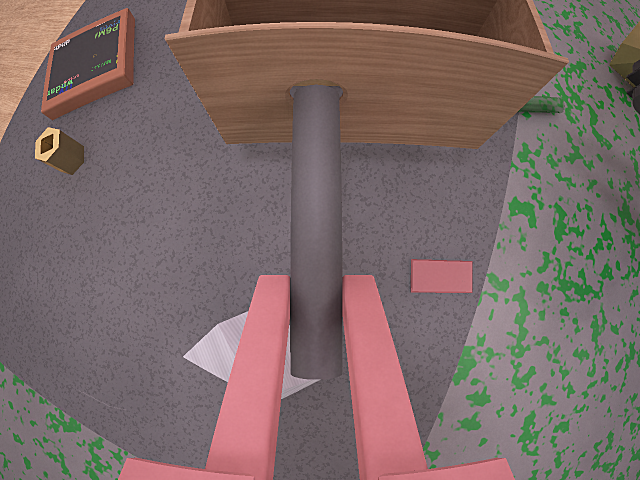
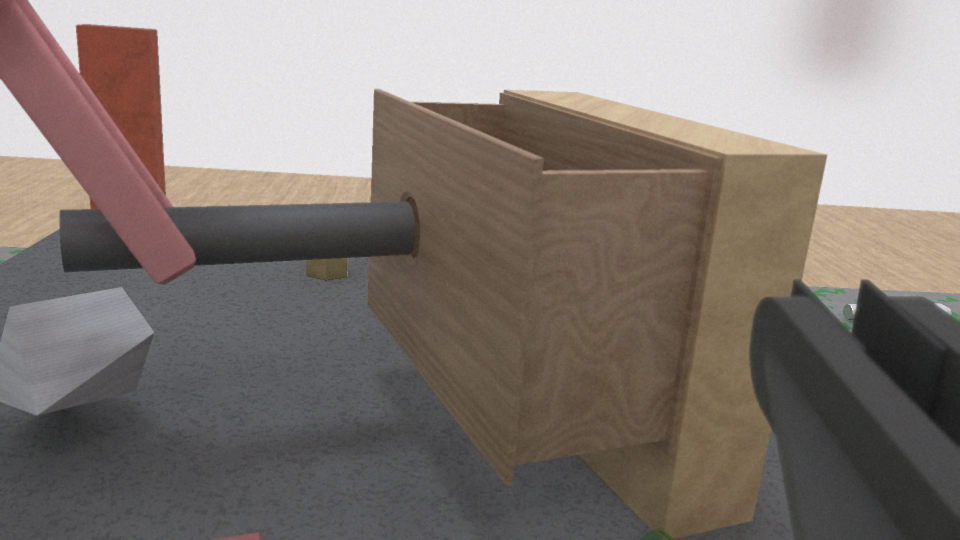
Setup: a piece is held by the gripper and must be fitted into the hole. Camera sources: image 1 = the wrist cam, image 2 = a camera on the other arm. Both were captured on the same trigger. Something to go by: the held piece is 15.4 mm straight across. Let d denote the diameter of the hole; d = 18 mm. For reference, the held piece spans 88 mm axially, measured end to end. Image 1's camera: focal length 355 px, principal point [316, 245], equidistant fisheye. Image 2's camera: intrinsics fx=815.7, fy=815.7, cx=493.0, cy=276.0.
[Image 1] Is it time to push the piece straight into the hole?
Yes. It's lined up and straight, so guide it straight in.
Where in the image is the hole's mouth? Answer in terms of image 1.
[316, 96]
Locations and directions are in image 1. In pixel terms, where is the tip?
[316, 96]
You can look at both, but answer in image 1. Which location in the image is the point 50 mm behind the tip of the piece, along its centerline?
[316, 245]
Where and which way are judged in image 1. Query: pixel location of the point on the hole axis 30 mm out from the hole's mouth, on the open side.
[316, 179]
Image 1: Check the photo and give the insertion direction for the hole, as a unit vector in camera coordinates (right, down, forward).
[0.00, -0.99, 0.13]
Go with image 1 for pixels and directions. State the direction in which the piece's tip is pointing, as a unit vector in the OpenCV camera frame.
[0.00, -0.99, 0.13]
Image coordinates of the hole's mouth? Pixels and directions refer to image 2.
[408, 228]
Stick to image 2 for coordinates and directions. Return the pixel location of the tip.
[407, 228]
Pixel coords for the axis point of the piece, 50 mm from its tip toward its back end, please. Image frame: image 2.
[225, 235]
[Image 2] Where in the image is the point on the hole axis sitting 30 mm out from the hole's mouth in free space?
[303, 232]
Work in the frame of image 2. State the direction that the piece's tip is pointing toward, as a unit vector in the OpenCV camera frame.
[0.91, -0.06, 0.40]
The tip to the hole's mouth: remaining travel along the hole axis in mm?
0.3 mm
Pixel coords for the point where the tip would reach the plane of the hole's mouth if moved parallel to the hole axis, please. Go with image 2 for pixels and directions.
[408, 228]
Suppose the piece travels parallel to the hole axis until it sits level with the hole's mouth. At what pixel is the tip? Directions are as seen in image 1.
[316, 96]
